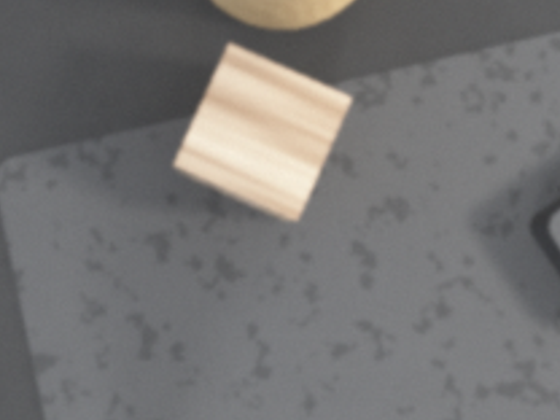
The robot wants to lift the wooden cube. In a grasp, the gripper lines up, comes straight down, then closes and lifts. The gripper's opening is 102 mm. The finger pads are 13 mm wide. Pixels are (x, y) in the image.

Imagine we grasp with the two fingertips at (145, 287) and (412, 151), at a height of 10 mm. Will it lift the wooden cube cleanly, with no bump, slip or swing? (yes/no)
no
